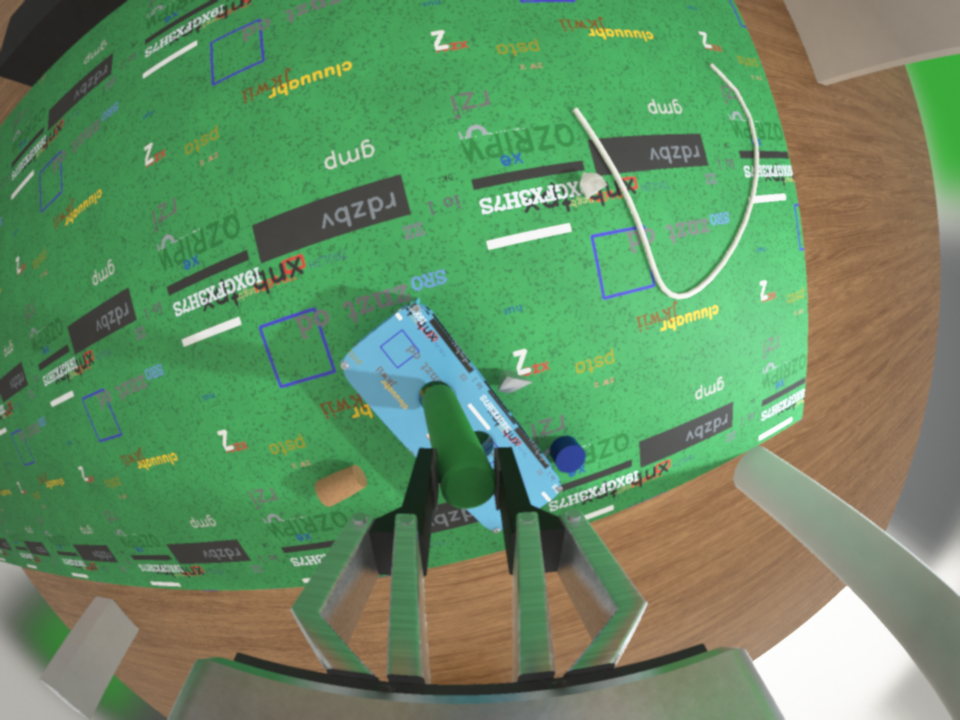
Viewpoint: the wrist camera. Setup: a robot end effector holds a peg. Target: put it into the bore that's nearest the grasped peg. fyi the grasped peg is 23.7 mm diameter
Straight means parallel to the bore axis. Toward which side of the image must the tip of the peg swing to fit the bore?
Right
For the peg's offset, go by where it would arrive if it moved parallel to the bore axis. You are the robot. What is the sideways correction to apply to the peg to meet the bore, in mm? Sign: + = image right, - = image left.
-1.9 mm
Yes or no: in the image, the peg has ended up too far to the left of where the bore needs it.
No
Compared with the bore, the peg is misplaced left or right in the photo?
Right
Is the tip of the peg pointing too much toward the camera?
No
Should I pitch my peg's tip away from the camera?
No.
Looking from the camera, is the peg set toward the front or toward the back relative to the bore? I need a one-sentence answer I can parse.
It is set toward the front.
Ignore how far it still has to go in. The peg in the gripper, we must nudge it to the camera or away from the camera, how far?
Away from the camera, 1.6 mm.
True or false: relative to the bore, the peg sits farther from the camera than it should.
False
